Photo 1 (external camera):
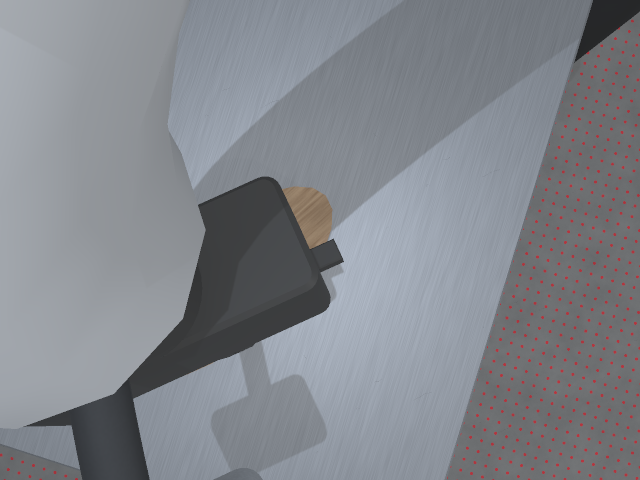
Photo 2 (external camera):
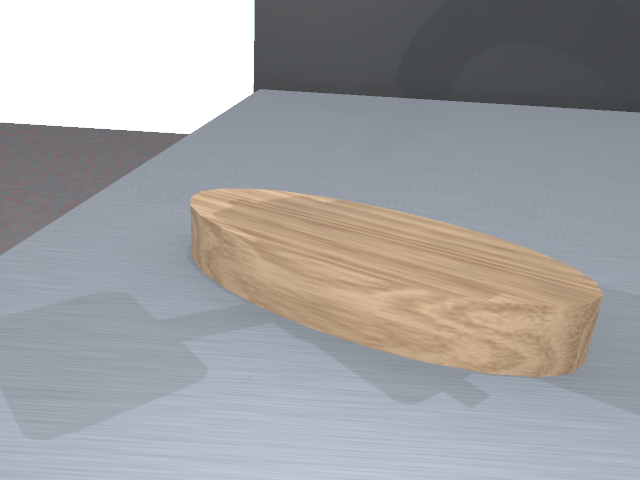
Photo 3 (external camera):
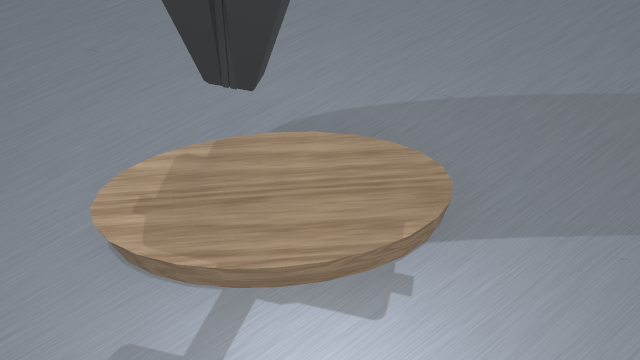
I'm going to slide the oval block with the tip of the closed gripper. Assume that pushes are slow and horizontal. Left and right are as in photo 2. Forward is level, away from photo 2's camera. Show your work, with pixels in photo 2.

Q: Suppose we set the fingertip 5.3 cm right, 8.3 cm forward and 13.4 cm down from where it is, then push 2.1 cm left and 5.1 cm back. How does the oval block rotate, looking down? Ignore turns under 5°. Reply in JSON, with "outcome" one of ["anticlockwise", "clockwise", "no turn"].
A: Center of mass: (359, 262)
Path: (417, 233) to (390, 272)
Looking along the push, its line passes 1.2 cm left of the center of mass.
Pushing on the left turns it clockwise.
Answer: {"outcome": "clockwise"}
